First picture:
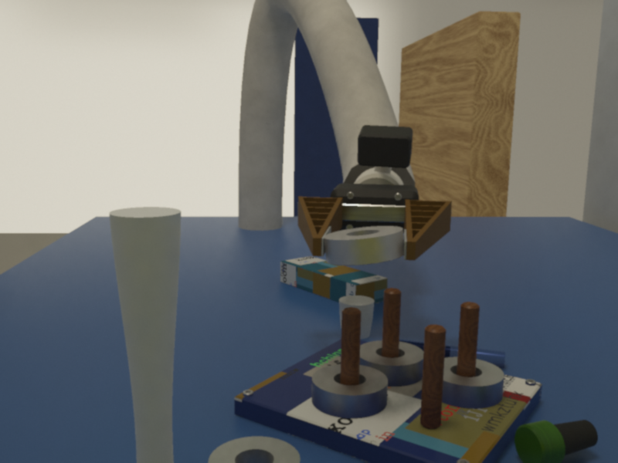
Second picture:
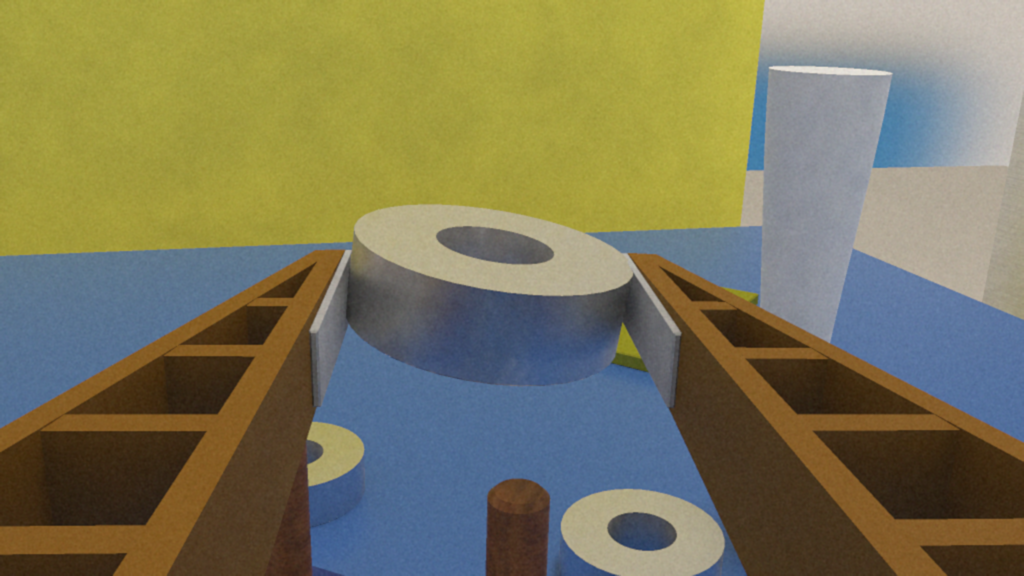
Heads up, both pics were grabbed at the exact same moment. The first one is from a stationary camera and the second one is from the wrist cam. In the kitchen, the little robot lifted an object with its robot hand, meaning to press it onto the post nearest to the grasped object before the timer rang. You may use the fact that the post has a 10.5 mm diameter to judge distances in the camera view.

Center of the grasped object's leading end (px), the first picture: (365, 257)
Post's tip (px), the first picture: (351, 309)
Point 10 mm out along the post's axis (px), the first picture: (352, 291)
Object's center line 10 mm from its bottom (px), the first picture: (363, 238)
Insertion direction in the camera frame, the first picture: [-0.01, 0.98, 0.19]
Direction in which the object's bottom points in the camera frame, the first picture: [0.11, 0.98, 0.14]
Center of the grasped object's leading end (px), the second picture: (481, 325)
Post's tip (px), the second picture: (518, 490)
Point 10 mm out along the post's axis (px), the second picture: (520, 436)
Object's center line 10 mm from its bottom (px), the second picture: (492, 264)
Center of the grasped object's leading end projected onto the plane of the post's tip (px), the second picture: (478, 492)
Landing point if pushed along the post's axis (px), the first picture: (363, 309)
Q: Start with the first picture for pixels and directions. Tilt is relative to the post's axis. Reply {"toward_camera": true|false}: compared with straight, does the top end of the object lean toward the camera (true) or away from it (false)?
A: {"toward_camera": false}
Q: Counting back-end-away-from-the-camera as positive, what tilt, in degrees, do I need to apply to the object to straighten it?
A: -2 degrees
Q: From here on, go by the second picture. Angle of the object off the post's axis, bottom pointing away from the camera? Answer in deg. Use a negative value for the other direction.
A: 1
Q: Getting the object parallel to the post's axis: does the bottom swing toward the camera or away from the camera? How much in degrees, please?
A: Toward, 1°
